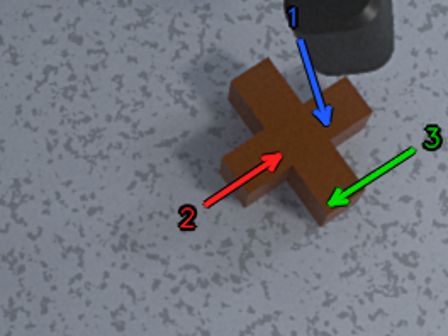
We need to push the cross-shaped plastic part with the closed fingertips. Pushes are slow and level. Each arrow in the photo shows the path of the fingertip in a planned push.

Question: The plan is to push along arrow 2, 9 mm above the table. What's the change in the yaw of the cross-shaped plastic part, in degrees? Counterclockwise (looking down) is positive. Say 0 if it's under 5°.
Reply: 0
